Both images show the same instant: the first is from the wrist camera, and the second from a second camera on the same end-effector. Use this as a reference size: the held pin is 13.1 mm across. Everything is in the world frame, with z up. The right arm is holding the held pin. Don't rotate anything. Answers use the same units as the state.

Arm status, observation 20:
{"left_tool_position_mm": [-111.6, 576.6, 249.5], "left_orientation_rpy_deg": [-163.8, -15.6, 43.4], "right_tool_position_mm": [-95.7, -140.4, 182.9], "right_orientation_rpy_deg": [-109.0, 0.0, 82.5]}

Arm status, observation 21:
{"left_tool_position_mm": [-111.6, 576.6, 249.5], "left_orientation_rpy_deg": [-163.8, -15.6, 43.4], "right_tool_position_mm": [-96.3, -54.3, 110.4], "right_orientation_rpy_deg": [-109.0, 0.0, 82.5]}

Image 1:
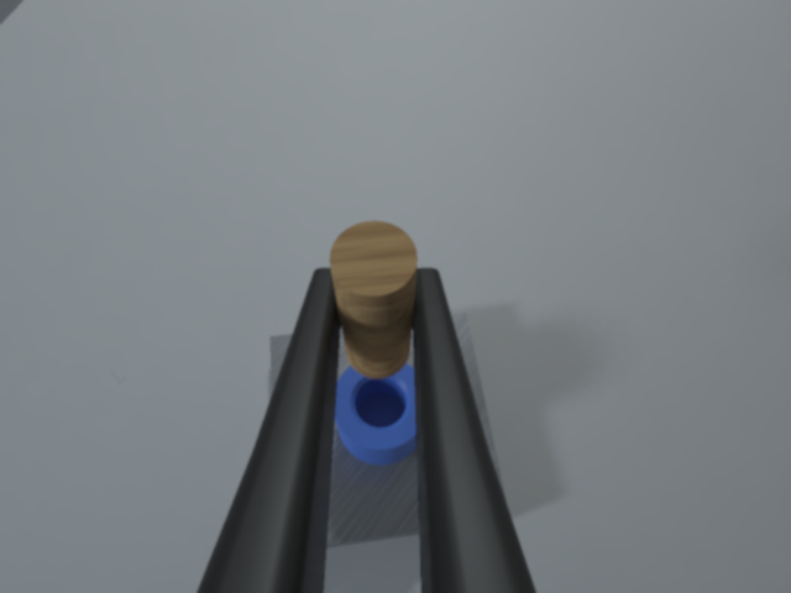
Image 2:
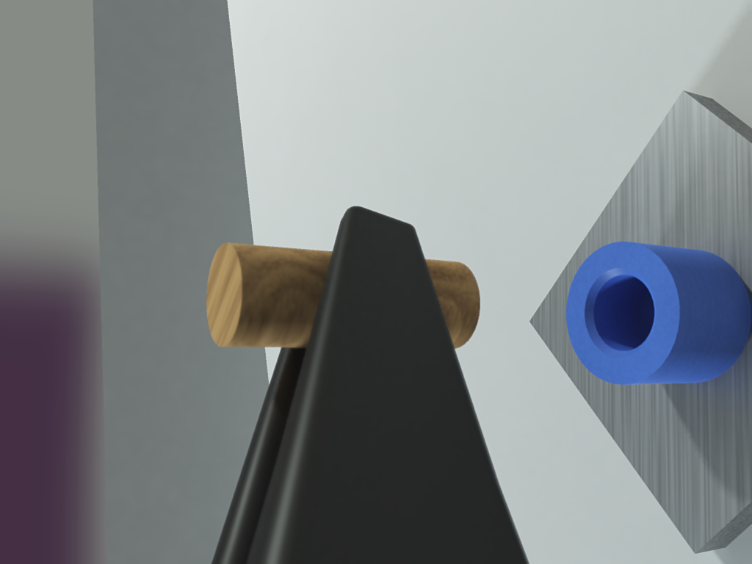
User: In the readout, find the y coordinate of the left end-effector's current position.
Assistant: 576.6 mm
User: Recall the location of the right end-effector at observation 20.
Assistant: [-95.7, -140.4, 182.9]
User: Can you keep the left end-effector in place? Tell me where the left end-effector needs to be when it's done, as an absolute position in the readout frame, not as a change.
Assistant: [-111.6, 576.6, 249.5]
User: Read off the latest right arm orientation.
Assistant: [-109.0, 0.0, 82.5]
